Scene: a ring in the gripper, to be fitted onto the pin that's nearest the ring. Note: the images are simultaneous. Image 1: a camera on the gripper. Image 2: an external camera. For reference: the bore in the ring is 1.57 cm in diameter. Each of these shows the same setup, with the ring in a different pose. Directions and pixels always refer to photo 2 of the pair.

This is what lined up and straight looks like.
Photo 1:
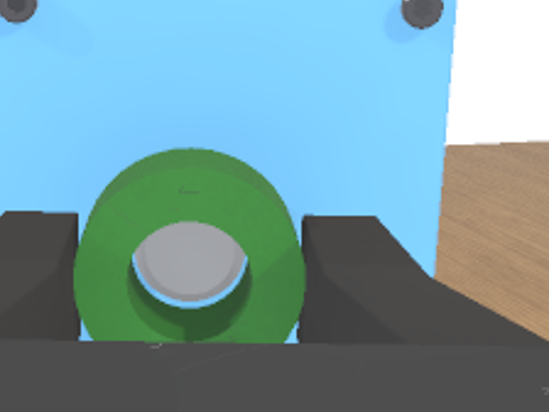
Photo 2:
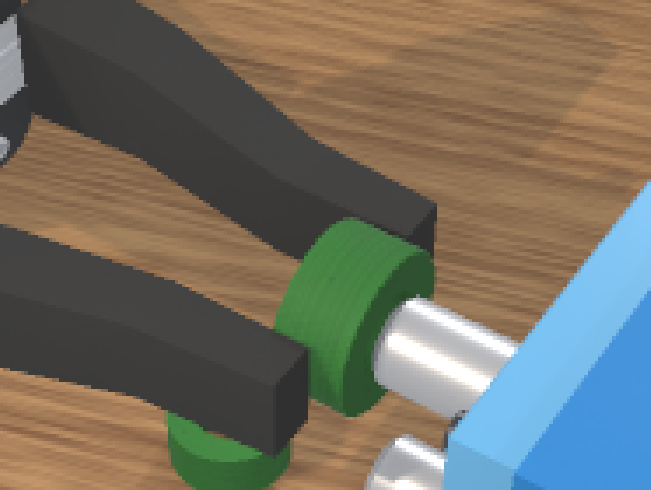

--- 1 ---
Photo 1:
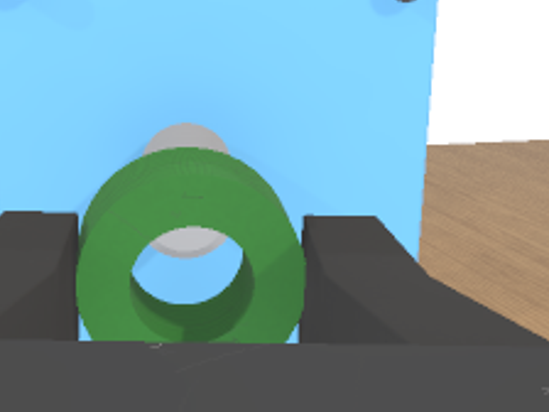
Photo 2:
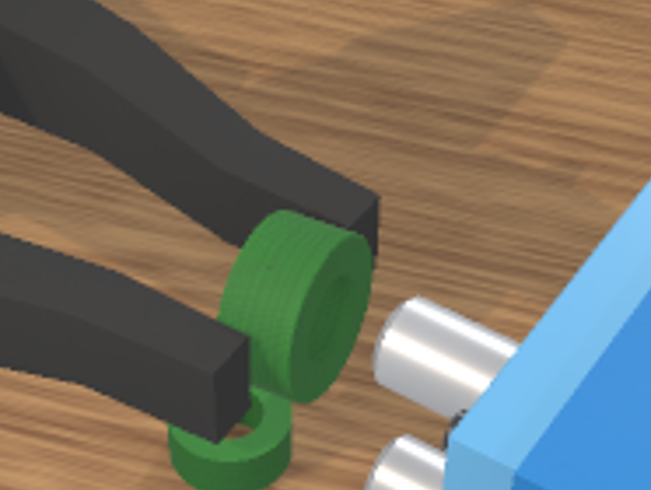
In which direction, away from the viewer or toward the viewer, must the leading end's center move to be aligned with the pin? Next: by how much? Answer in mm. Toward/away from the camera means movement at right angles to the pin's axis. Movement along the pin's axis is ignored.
2 mm toward
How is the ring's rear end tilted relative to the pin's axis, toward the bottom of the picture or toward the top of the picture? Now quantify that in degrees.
6° down
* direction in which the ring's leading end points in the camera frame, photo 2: [0.88, 0.34, -0.32]
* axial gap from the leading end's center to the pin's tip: 11 mm

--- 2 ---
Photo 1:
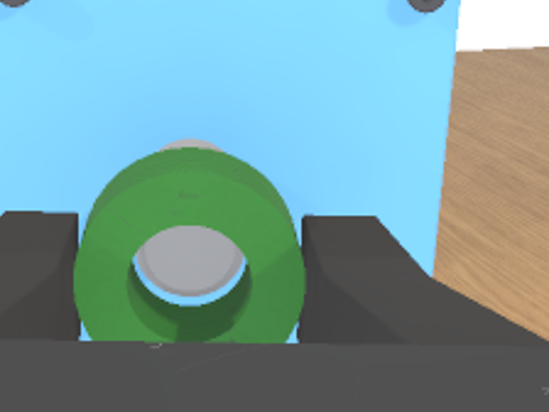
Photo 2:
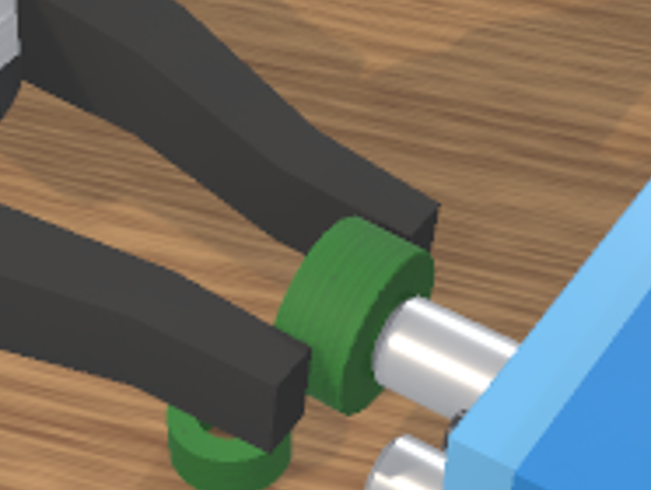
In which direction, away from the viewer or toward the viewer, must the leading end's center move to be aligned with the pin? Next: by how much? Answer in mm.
0 mm
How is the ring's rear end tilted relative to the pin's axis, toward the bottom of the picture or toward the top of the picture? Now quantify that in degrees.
1° up
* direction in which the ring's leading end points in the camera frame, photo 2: [0.85, 0.46, -0.28]
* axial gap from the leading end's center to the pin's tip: 1 mm

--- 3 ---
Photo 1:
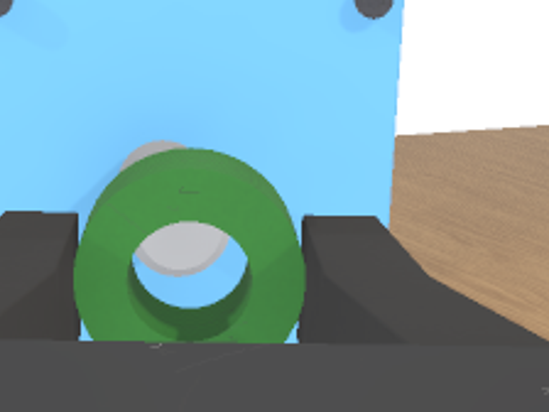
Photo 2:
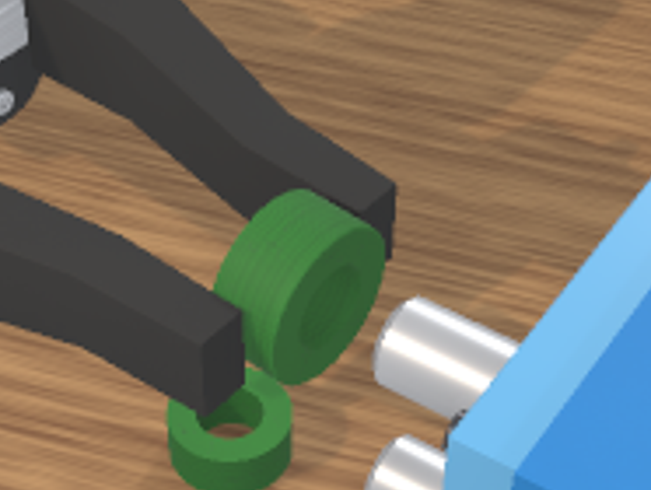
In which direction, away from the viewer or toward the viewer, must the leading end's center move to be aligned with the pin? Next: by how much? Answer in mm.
0 mm
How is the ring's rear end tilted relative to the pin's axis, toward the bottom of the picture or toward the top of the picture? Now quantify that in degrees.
5° up
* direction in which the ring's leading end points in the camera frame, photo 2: [0.78, 0.50, -0.37]
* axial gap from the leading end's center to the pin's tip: 12 mm

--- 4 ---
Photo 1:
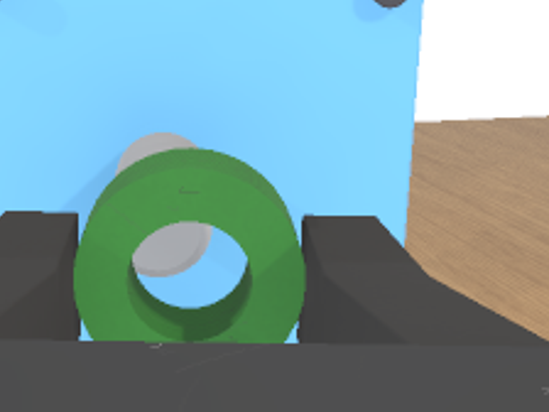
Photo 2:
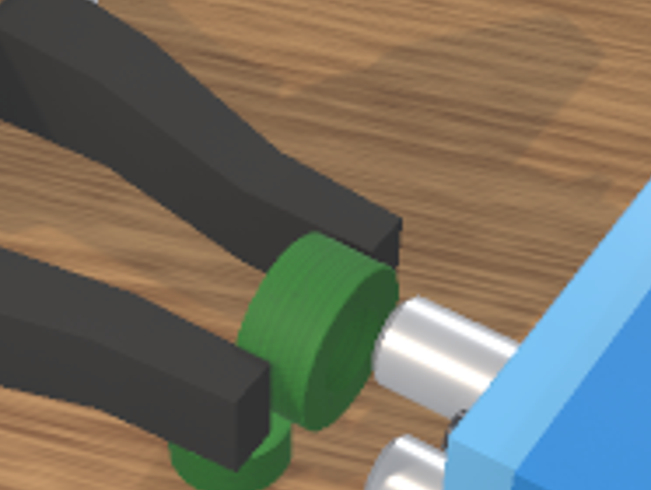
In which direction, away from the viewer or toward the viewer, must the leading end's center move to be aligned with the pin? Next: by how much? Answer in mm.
1 mm away
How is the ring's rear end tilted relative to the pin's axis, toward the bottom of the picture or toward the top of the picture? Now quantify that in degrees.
1° up
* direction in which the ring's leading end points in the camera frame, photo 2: [0.85, 0.44, -0.29]
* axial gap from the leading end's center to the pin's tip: 5 mm

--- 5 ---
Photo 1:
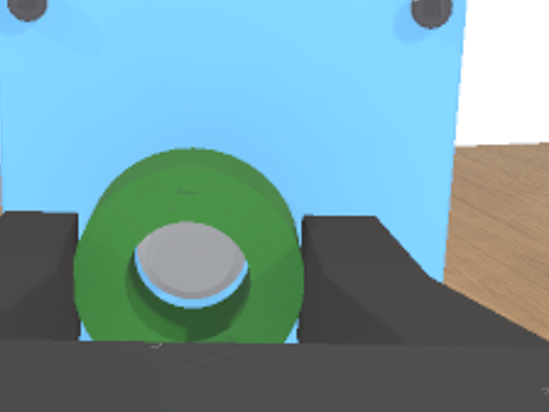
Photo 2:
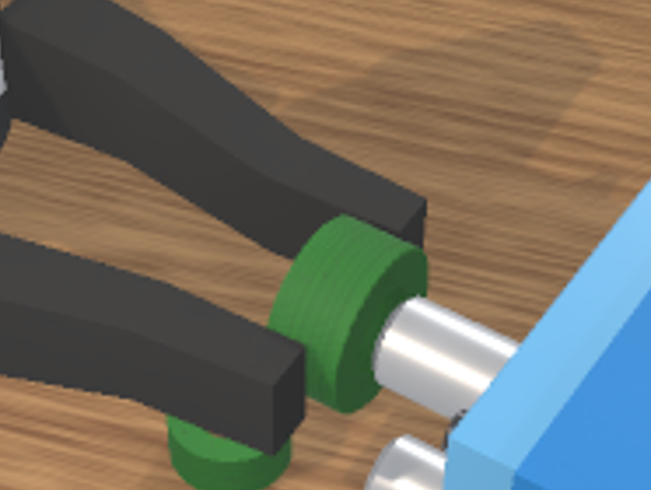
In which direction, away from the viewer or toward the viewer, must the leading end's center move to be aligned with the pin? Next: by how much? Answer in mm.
0 mm
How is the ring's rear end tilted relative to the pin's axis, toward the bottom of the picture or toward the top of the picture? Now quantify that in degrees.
0°
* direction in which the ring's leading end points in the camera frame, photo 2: [0.85, 0.43, -0.31]
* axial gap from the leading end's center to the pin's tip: 2 mm
